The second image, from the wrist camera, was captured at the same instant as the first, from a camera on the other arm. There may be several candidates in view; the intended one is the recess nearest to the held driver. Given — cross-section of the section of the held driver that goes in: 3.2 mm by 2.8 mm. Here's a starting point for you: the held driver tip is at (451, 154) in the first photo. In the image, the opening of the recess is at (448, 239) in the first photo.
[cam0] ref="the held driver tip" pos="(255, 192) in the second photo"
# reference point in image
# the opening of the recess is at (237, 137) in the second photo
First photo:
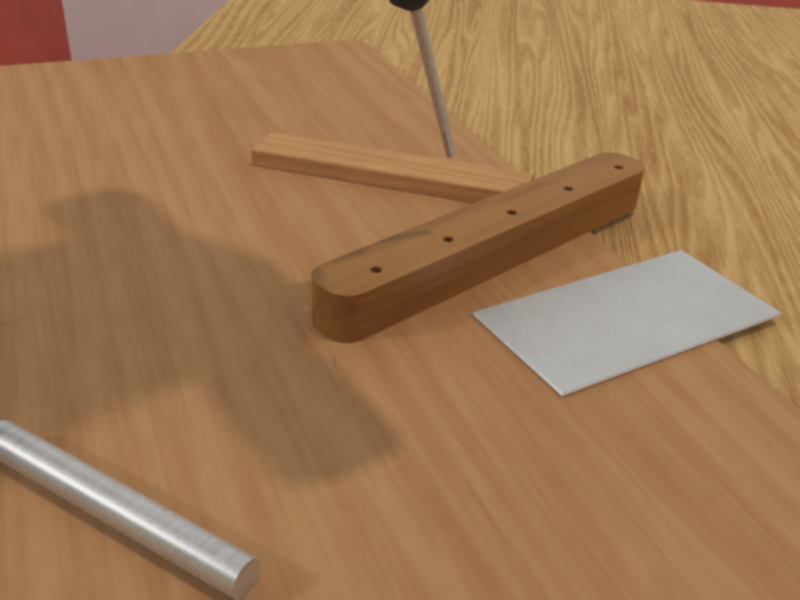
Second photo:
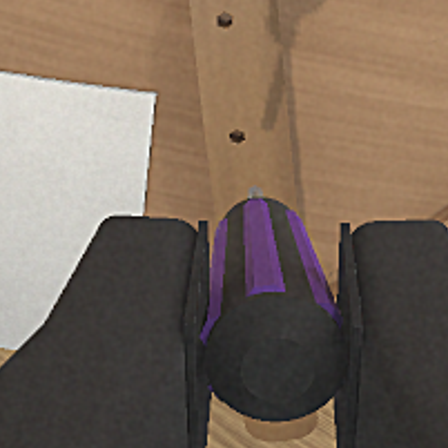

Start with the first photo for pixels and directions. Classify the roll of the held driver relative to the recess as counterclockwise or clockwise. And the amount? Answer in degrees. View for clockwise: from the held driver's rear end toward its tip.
Hard to tell from this view: somewhere between 29° clockwise and 10° counterclockwise. I'd look again from closer, or from another side.

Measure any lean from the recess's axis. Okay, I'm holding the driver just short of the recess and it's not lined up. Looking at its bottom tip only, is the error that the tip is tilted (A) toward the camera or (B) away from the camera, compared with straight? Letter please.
B

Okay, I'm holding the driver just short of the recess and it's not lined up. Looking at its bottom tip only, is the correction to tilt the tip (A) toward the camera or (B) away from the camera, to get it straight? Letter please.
A

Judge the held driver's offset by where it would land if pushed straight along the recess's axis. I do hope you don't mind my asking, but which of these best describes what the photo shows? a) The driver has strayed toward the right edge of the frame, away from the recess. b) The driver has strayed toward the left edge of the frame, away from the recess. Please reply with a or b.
b

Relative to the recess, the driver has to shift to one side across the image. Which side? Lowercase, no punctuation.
right

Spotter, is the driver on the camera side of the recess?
No

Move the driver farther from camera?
No
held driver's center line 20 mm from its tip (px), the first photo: (437, 97)
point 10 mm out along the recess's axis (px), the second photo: (239, 156)
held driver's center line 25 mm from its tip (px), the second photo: (257, 210)
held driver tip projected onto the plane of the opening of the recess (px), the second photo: (248, 138)
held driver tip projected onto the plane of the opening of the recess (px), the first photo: (444, 235)

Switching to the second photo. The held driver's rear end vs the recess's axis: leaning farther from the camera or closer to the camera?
closer

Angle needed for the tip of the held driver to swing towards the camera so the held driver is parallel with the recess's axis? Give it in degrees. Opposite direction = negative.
22
